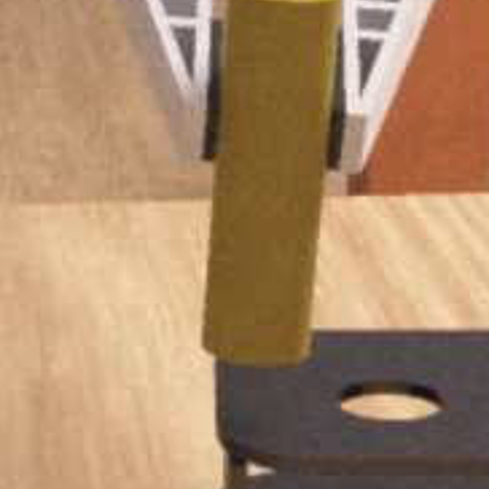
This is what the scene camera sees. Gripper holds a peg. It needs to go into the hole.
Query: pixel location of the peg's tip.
[254, 347]
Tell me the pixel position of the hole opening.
[390, 399]
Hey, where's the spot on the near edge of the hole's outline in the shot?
[391, 419]
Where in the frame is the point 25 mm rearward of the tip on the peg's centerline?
[267, 196]
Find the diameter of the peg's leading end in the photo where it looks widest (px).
108
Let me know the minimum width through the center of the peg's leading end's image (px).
36
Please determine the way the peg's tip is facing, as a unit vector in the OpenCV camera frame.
[-0.06, 0.96, 0.28]
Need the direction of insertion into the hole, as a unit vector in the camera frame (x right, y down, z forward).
[0.00, 0.96, 0.28]
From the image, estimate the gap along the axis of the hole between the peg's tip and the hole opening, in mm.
11.6
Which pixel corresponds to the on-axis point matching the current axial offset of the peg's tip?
[392, 332]
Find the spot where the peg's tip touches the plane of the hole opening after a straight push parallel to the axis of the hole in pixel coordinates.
[254, 415]
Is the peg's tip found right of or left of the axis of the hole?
Left
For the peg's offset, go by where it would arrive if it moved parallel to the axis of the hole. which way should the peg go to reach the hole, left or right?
right
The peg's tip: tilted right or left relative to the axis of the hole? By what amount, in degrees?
4 deg left
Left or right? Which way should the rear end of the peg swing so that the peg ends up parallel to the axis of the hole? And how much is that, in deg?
4 deg left
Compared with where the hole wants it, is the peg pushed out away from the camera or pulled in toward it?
Pulled in
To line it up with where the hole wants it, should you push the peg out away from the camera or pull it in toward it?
Push out
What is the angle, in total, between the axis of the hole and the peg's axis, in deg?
4
